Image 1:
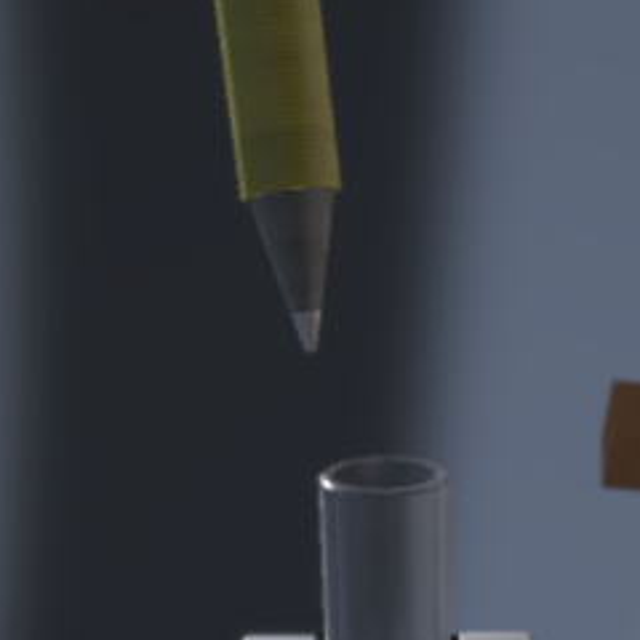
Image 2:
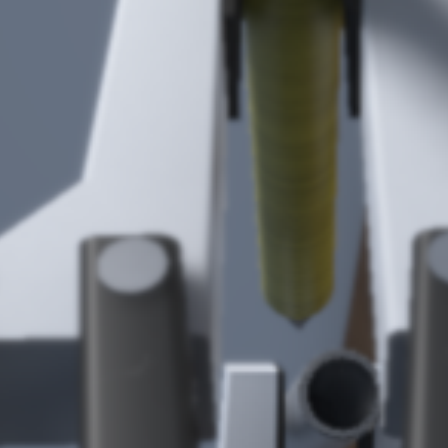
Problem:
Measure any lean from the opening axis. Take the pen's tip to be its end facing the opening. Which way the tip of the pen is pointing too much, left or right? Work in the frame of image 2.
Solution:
It points too much to the right.
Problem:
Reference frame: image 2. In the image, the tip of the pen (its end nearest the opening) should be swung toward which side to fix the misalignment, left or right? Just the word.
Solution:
left
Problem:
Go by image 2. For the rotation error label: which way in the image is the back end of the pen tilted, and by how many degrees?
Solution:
Left, 6°
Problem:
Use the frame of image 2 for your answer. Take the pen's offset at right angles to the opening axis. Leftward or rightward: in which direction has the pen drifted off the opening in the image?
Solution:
Leftward
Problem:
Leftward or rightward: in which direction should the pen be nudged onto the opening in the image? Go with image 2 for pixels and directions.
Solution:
Rightward
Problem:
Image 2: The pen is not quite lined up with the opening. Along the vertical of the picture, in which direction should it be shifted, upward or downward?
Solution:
Downward
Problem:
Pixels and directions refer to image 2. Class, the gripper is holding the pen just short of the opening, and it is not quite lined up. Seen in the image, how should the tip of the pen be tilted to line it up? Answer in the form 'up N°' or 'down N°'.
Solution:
up 13°
